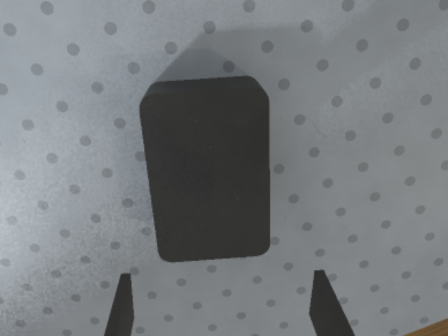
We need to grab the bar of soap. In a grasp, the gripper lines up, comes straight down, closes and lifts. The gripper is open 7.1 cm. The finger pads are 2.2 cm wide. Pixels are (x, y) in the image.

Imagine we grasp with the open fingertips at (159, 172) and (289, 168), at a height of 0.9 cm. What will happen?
A finger hits the bar of soap on the way in.
